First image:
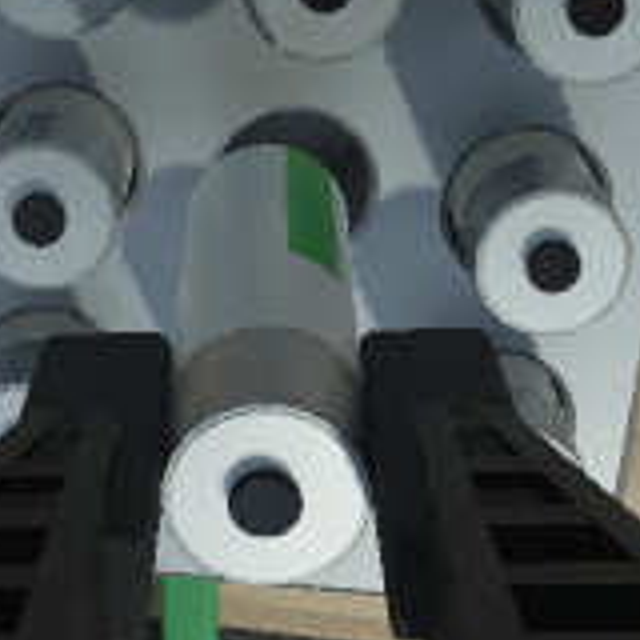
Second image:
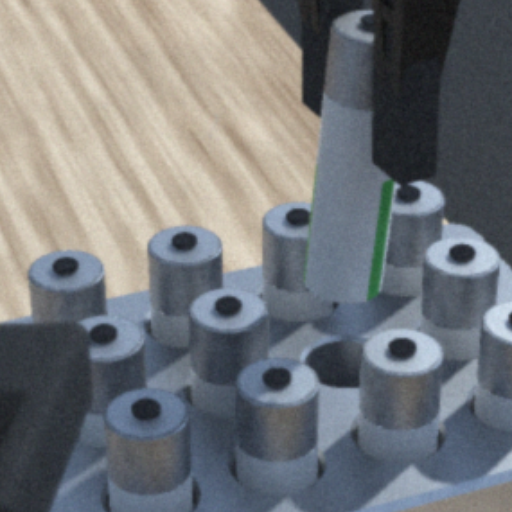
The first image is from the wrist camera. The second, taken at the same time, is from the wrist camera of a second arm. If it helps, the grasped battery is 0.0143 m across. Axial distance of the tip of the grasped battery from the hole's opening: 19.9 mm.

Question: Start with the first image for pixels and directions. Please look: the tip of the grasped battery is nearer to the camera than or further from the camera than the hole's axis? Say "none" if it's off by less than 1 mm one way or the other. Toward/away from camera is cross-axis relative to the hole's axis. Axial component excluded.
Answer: nearer
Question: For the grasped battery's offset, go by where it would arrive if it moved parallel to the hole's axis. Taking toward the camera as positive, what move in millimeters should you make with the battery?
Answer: -3 mm
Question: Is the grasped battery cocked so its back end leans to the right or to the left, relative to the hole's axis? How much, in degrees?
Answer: 0 deg
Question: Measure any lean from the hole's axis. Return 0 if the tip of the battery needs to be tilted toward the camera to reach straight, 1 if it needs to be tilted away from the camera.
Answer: 1
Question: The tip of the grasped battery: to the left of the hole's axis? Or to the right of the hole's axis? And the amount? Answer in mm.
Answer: 3 mm left
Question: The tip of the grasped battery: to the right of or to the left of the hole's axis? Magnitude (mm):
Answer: 3 mm left
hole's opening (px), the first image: x=292, y=187
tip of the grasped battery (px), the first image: x=266, y=218
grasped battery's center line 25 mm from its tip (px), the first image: x=266, y=337
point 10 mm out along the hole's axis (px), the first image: x=294, y=215
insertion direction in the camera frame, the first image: [0.05, -0.37, 0.93]
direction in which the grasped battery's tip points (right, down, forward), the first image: [0.06, -0.46, 0.89]
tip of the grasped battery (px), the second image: x=342, y=284
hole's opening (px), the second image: x=345, y=361
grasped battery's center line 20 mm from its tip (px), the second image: x=354, y=186
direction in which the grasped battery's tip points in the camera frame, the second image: [-0.08, 0.82, 0.56]
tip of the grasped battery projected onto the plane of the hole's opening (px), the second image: x=339, y=372
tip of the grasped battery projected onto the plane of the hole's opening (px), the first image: x=266, y=161
